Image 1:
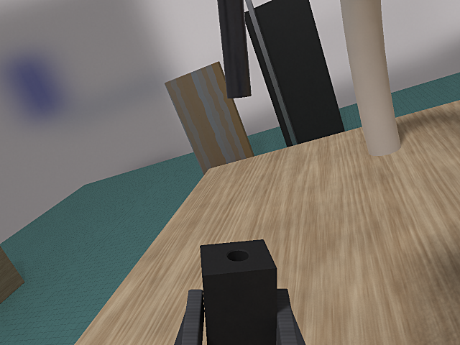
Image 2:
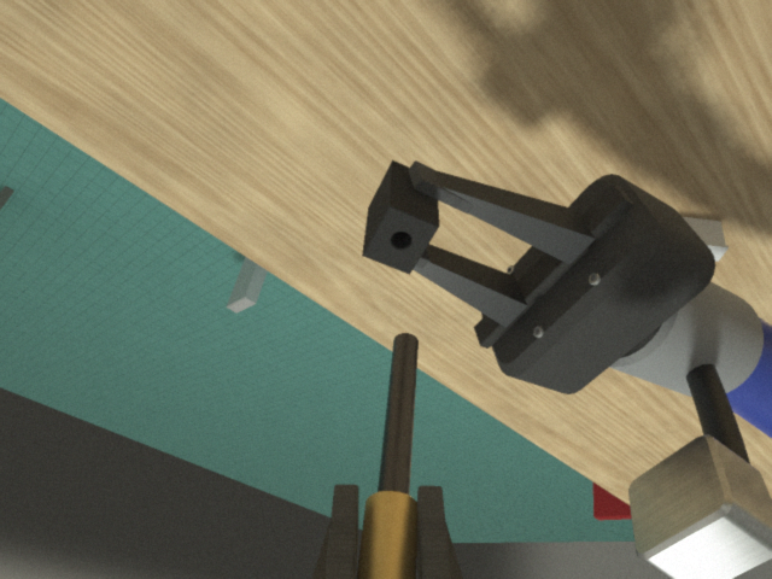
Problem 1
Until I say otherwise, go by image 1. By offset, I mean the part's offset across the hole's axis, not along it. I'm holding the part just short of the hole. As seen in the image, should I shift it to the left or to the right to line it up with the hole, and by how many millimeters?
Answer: To the left, 2.1 mm
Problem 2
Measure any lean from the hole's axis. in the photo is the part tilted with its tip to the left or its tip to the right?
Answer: right
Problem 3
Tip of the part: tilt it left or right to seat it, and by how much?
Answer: Left by 4°
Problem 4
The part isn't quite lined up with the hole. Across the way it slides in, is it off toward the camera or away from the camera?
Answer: toward
